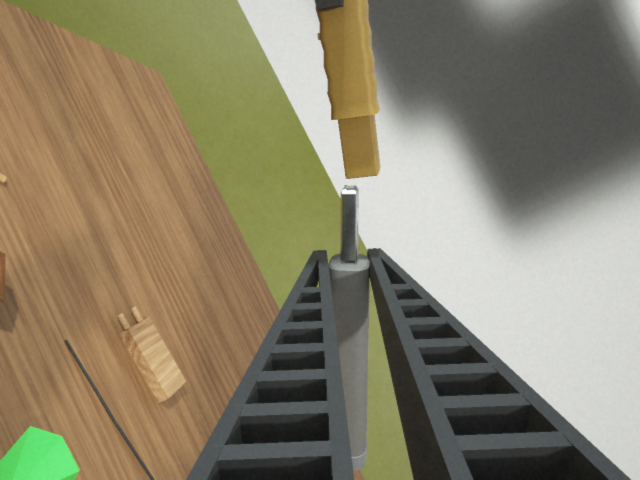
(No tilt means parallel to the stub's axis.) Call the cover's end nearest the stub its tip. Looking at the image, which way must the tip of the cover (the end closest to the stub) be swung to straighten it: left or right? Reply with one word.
left

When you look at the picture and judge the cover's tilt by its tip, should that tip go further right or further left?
The tip should go further left.

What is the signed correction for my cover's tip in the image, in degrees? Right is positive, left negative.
-8°

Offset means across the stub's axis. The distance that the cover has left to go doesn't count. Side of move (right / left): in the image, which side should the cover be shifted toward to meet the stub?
Left
